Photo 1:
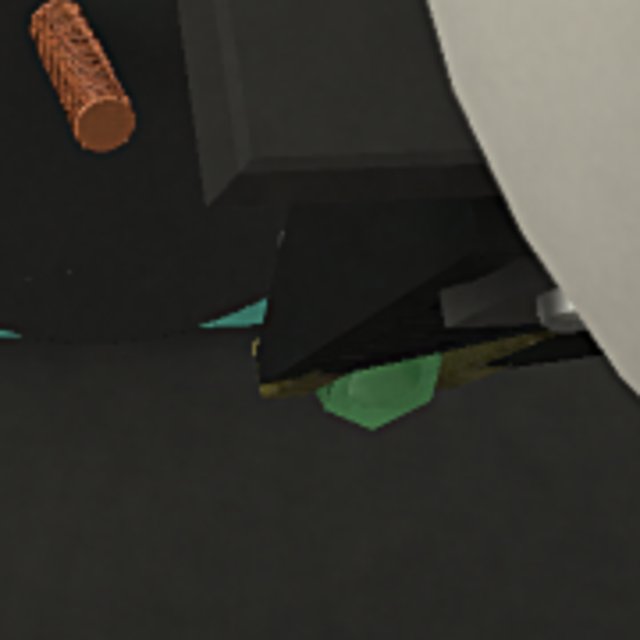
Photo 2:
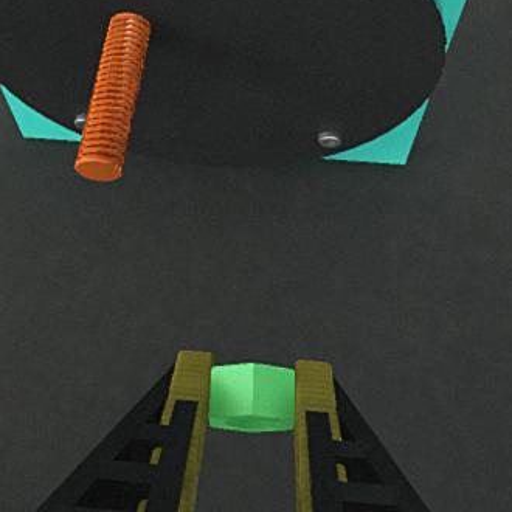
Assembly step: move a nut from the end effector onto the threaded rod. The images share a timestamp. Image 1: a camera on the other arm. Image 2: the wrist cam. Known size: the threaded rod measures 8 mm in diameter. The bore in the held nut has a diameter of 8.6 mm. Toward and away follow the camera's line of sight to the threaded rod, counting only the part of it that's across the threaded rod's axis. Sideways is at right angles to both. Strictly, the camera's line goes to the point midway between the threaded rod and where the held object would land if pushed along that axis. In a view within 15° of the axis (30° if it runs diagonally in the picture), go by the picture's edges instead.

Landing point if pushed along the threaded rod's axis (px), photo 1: (293, 235)
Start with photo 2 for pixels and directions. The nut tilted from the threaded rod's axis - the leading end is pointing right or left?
Left
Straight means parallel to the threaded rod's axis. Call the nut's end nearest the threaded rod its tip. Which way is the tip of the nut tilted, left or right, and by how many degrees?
Left, 2.5 degrees
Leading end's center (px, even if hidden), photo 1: (360, 344)
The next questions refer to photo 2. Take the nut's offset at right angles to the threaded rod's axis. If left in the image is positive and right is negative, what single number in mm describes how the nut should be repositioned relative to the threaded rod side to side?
+29.0 mm
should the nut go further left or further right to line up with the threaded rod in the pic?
further left
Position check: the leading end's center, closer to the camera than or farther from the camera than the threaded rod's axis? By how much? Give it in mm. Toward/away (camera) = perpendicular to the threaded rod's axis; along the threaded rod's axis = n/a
Farther, 14.5 mm
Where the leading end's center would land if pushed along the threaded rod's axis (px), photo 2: (261, 226)
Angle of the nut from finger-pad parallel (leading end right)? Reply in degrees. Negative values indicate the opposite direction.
-2.5
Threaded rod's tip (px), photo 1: (105, 125)
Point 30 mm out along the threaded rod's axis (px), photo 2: (51, 378)
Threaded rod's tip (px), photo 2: (98, 171)
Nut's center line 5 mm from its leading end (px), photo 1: (378, 370)
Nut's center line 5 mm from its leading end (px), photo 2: (251, 410)
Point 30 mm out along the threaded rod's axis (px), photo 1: (169, 262)
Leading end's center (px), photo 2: (252, 373)
